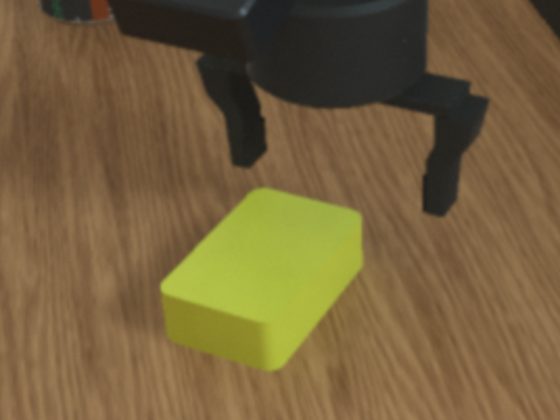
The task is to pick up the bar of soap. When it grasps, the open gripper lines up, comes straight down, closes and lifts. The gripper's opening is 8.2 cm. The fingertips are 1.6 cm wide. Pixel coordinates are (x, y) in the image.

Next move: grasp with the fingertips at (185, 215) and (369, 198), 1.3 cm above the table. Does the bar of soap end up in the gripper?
No
